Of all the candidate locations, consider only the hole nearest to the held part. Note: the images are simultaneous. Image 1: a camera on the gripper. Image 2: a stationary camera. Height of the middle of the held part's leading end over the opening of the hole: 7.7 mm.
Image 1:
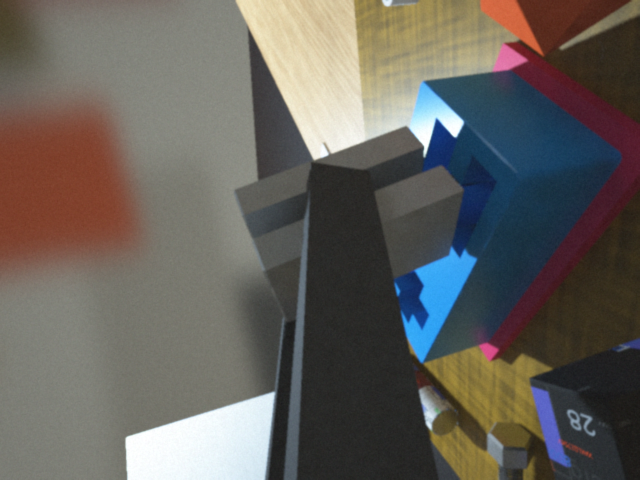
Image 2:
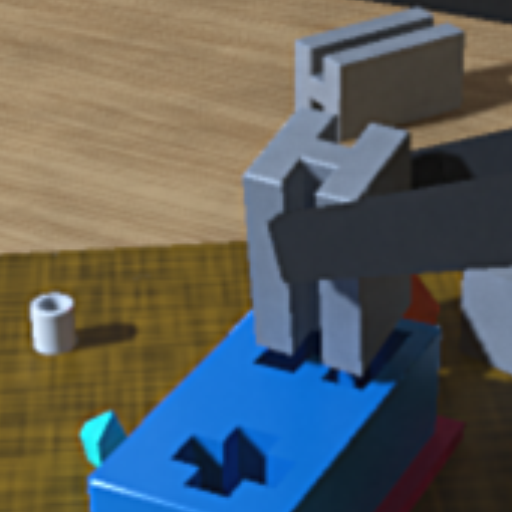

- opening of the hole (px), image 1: (448, 188)
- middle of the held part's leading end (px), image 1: (430, 191)
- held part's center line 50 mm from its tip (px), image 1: (302, 242)
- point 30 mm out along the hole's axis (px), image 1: (373, 204)
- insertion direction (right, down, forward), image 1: [0.95, -0.21, 0.25]
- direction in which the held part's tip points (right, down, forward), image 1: [0.92, -0.37, 0.12]
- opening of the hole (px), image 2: (333, 347)
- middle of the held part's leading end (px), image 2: (333, 325)
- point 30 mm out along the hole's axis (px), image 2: (334, 262)
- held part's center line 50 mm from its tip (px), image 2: (328, 196)
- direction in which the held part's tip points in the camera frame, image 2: [0.13, 0.68, 0.72]
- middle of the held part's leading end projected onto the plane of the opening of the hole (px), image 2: (333, 346)
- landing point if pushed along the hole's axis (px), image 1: (448, 187)
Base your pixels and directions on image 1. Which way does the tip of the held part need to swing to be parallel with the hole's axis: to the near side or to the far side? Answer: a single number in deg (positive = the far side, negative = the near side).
+7
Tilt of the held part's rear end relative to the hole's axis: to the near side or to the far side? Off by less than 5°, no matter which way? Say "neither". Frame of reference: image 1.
far side
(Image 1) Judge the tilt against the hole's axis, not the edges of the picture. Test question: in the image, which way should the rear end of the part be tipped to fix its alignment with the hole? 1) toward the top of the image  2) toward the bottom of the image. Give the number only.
1
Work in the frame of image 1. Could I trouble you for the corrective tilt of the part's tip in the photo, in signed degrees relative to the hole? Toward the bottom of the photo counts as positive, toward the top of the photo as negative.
+10°
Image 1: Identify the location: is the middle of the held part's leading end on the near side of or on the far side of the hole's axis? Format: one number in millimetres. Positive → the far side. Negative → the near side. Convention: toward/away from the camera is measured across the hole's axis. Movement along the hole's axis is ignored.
-0.2
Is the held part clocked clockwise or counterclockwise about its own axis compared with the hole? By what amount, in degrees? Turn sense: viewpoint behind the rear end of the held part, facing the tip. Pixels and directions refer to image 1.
clockwise, 2°
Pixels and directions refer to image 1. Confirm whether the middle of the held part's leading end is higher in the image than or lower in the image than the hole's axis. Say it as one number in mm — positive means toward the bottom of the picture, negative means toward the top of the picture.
-0.4
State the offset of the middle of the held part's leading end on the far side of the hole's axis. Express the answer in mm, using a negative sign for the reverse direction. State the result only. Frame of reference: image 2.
+0.5
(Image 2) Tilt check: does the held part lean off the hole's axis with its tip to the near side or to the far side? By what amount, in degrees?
far side, 11°
